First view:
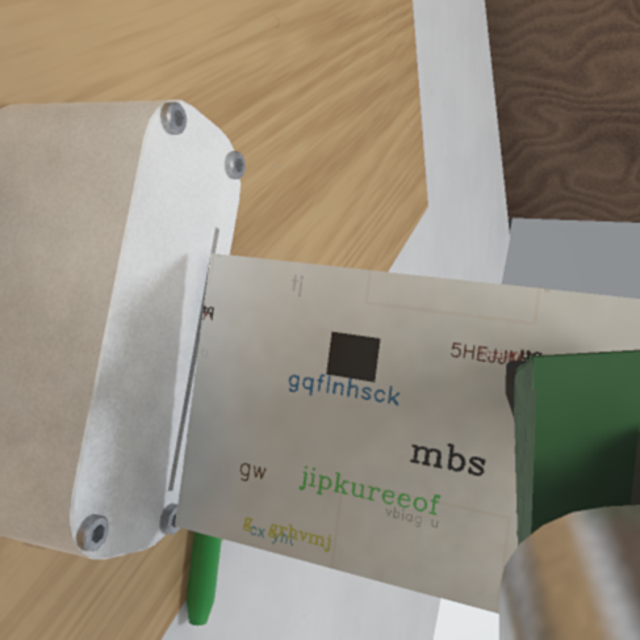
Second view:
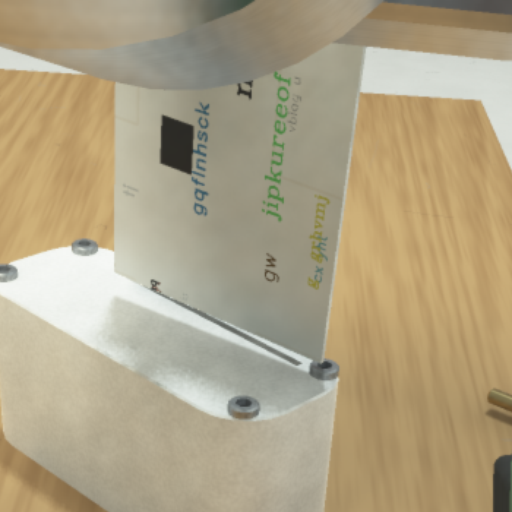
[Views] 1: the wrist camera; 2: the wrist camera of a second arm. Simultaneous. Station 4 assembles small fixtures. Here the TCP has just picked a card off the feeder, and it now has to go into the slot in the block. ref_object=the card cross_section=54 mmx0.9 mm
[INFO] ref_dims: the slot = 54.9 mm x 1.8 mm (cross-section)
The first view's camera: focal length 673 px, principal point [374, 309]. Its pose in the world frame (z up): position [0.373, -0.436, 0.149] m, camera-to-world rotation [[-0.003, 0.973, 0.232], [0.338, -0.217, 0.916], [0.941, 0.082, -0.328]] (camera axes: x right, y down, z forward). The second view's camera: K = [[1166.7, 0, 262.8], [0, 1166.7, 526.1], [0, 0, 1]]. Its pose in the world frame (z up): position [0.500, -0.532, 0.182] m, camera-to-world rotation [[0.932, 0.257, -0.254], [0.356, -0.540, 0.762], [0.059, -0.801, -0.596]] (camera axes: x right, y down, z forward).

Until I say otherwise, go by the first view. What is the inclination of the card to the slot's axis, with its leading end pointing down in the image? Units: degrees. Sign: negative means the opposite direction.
-2
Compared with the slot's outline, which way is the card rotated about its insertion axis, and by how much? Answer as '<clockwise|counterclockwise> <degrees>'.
counterclockwise 8
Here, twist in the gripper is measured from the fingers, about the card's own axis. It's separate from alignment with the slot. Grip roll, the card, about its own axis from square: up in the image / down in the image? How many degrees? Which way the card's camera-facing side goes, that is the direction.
27° up
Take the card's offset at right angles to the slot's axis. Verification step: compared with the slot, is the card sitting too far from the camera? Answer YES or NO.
NO
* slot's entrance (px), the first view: [194, 355]
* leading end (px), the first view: [193, 389]
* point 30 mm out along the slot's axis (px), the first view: [328, 371]
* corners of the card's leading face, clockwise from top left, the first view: [209, 260], [211, 260], [177, 517], [175, 518]
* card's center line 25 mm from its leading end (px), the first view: [308, 410]
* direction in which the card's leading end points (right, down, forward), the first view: [-0.93, -0.12, 0.34]
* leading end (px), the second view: [213, 316]
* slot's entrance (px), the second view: [205, 315]
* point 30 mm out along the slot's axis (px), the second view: [209, 177]
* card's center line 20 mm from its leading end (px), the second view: [219, 224]
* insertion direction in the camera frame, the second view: [-0.06, 0.80, 0.60]
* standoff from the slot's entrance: 4.0 mm
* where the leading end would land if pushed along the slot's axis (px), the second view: [213, 333]
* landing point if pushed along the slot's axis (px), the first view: [176, 386]
